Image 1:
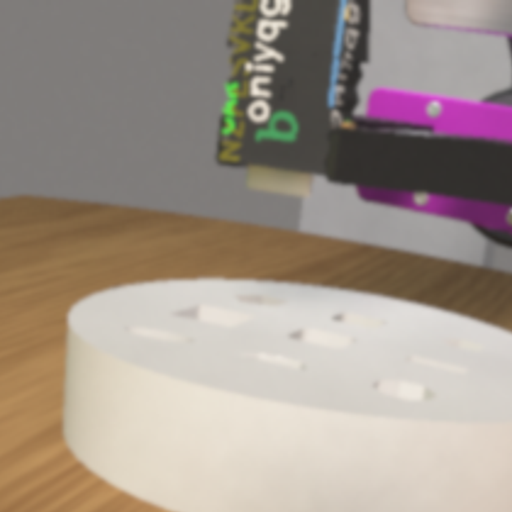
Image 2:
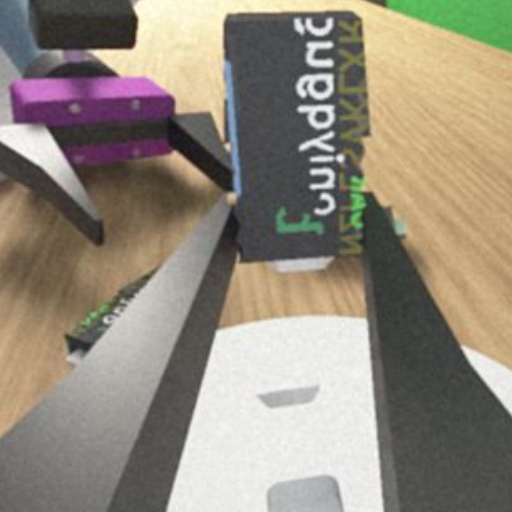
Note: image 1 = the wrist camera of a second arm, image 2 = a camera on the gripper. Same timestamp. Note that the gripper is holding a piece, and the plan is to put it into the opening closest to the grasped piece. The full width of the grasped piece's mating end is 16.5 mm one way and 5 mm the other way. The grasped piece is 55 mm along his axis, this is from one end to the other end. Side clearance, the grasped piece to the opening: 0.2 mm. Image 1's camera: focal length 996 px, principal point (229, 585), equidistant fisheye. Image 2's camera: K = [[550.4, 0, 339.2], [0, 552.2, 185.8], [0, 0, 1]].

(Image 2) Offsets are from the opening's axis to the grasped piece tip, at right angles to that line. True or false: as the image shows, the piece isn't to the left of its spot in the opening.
True

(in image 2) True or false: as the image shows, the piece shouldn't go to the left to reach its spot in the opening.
False

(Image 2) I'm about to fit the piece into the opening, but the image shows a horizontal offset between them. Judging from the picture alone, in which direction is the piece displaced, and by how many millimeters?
Right, 4 mm.
